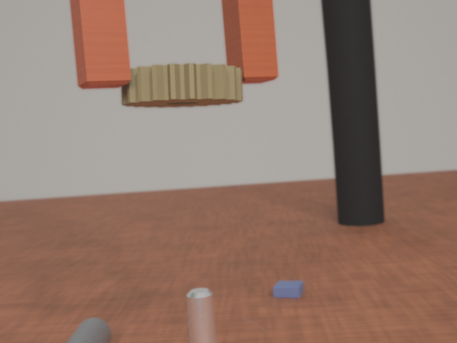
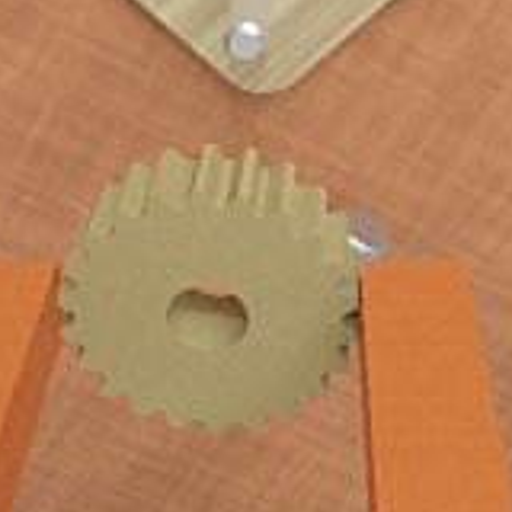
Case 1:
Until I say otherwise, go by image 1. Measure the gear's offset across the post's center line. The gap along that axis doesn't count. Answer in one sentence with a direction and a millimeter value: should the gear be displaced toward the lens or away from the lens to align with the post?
It should be displaced 1.5 mm toward the lens.

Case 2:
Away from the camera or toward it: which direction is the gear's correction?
Toward the camera.

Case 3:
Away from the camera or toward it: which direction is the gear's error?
Away from the camera.

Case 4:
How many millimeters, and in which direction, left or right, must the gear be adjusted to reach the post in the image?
0.7 mm, right

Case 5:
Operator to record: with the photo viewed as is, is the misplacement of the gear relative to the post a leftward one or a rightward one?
Leftward

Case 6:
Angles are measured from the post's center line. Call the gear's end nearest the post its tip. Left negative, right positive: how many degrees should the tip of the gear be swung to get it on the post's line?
2°
